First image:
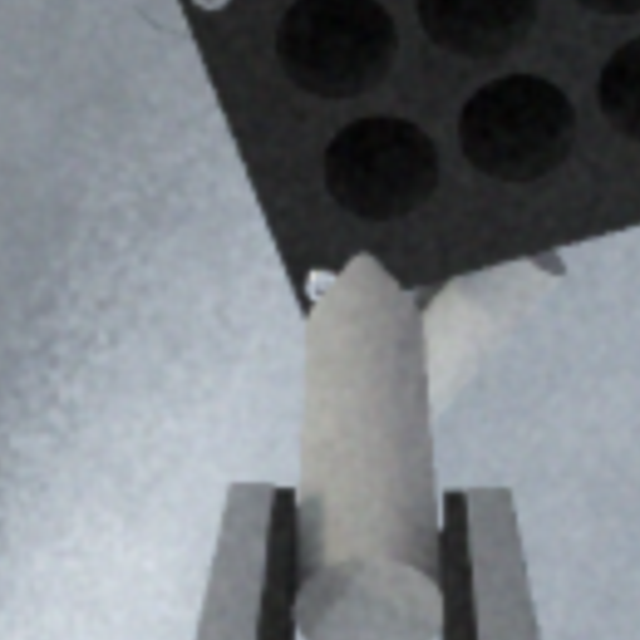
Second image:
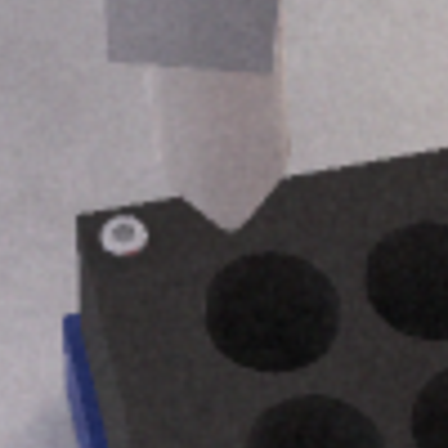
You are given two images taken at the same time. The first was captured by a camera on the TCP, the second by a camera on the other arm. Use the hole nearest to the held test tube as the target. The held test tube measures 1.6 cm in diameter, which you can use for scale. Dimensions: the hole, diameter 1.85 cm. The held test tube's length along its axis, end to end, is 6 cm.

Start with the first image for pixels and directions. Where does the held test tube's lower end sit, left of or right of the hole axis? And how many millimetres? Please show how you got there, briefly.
Tip at [363, 265], hole at [381, 168]
Gap along the axis ≈ 17.7 mm
Pushed straight in, it lands at [362, 205]
Its miss has a component of 19.4 px left
Scale that way ≈ 6.37 px/mm
Offset = 19.4 / 6.37 = 3.0 mm
Answer: Left, 3.0 mm
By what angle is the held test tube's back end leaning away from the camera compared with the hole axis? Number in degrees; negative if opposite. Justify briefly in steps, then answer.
If it were straight, the held test tube would be seen about 31° from end-on
It's seen about 37° from end-on
Its back end leans 37 - 31 = 6° away from the camera, so its tip points towards the camera
Answer: 6
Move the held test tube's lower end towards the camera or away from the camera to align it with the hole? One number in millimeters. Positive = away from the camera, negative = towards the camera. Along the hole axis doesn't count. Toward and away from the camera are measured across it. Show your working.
The first image: tip at [363, 265], hole at [381, 168]
The second image: tip at [230, 216], hole at [272, 311]
Let g be the gap along the axis, d the offset away from the first image's camera, and s the offset to the right in the first image
s ≈ -3.1 mm
In the first image it looks 13.8 mm out along the axis: 0.46 g + 0.89 d + 0.01 s = 13.8
In the second image it looks 11.2 mm out along the axis: 0.5 g - 0.06 d - 0.86 s = 11.2
Solving: g = 17.8 mm, d = 6.3 mm
Answer: -6.3
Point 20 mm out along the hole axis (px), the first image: [384, 233]
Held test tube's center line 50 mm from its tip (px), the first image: [368, 537]
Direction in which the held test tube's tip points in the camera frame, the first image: [0.00, -0.44, 0.90]
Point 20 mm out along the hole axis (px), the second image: [281, 230]
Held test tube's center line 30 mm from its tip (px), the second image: [216, 73]
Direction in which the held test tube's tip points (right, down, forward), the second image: [0.08, 0.55, 0.83]
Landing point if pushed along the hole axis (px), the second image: [224, 288]
